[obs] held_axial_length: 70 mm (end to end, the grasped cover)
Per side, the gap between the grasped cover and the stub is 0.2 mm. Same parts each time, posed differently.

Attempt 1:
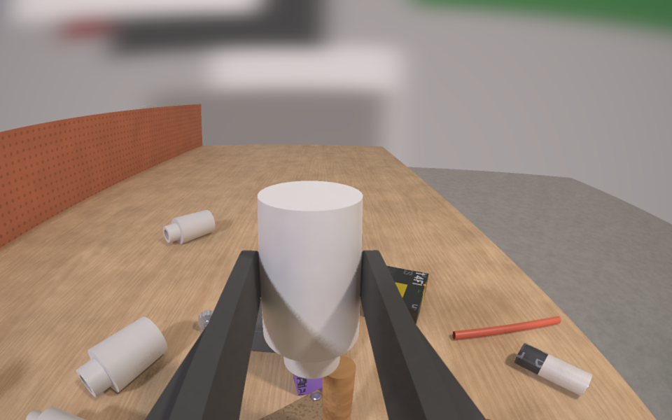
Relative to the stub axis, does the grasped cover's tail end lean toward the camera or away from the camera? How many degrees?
0°
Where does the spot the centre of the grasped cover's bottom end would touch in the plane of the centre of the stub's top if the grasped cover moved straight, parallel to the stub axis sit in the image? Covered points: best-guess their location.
(312, 368)
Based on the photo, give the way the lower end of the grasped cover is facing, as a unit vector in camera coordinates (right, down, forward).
[-0.03, 0.94, 0.33]
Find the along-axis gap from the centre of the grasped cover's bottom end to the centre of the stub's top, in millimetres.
5.9

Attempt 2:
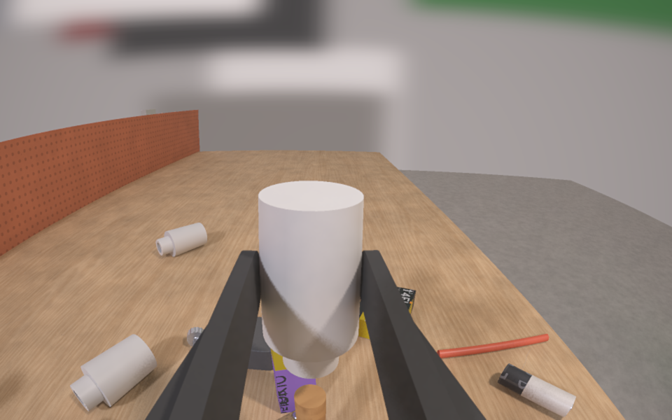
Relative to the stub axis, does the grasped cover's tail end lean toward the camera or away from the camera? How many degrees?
0°
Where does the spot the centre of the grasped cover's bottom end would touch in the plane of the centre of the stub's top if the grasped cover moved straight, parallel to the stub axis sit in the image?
(311, 390)
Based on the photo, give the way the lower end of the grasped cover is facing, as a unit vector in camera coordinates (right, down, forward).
[-0.04, 0.94, 0.33]
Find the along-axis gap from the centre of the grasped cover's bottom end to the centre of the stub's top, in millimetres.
21.2

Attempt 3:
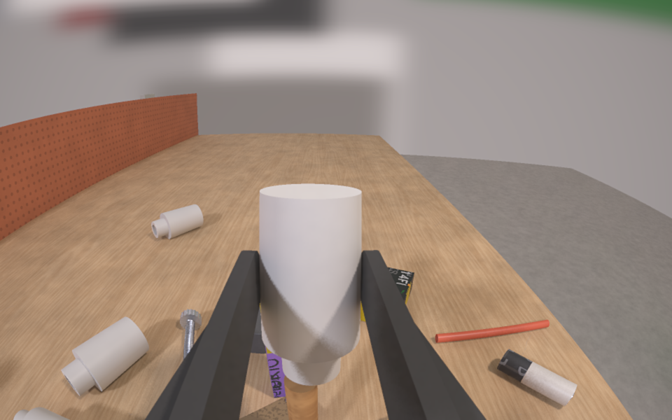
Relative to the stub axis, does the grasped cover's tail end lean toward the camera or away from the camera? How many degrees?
10° away
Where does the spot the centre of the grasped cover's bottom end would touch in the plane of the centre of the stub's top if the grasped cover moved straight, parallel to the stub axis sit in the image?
(311, 383)
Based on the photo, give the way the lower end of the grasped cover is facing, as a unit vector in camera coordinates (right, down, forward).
[-0.02, 0.98, 0.21]
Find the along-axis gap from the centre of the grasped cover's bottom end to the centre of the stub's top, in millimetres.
10.8

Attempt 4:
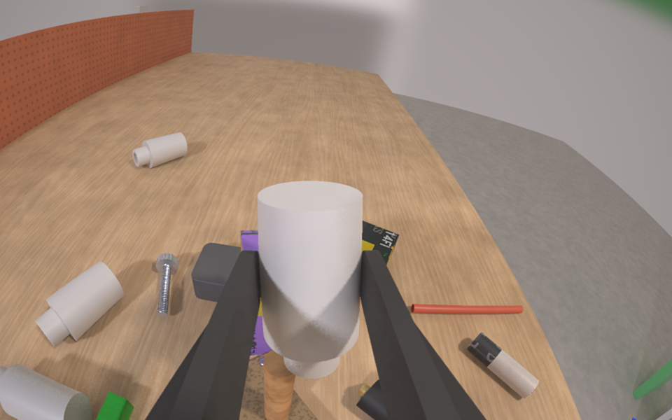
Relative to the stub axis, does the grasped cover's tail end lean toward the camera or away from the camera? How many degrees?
15° away
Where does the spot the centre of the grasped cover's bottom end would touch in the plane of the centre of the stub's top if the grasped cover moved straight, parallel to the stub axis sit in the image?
(310, 363)
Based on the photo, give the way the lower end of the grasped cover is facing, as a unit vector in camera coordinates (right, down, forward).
[-0.03, 0.94, 0.33]
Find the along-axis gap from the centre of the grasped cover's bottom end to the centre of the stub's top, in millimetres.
4.5
